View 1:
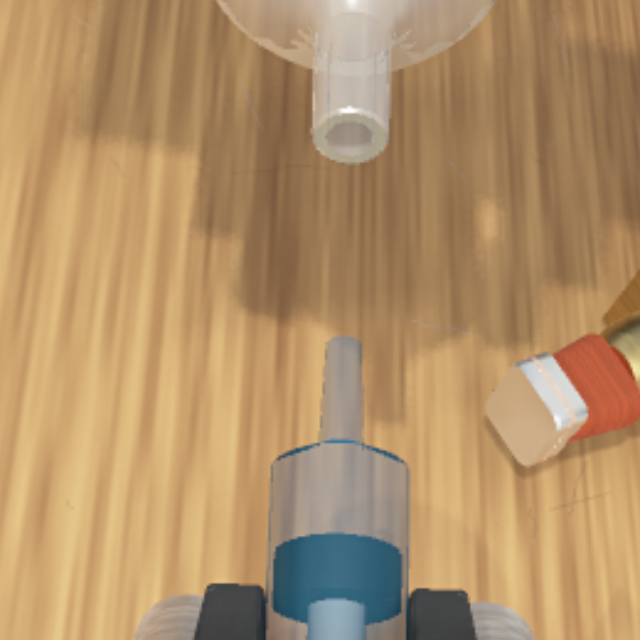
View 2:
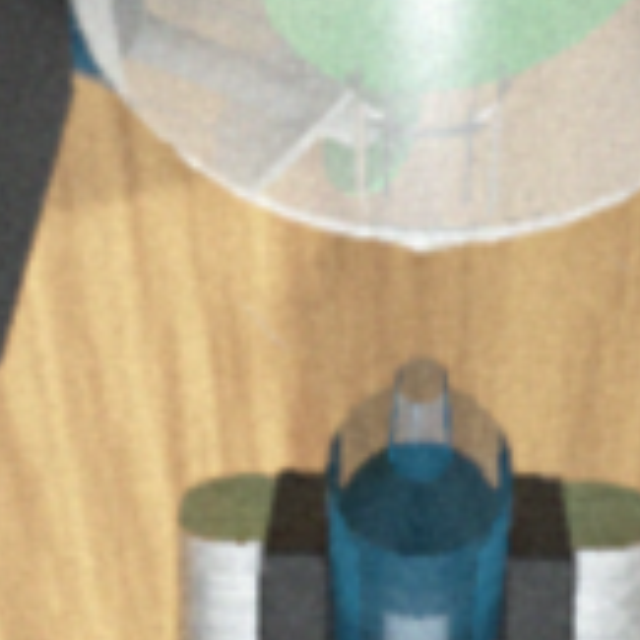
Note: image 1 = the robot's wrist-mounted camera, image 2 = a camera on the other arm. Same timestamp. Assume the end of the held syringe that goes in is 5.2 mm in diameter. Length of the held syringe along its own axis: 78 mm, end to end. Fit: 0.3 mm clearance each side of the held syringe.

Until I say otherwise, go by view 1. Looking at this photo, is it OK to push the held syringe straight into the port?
Yes. It's lined up and straight, so slide it straight in.
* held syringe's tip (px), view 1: (343, 345)
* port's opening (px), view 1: (350, 139)
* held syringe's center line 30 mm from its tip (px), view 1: (337, 590)
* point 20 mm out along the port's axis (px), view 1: (346, 284)
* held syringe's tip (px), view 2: (421, 380)
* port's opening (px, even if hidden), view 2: (427, 191)
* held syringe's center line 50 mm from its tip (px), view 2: (416, 616)
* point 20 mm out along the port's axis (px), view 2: (424, 331)
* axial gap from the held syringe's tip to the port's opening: 28.0 mm
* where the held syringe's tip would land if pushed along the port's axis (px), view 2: (424, 192)
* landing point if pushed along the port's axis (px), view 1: (349, 139)
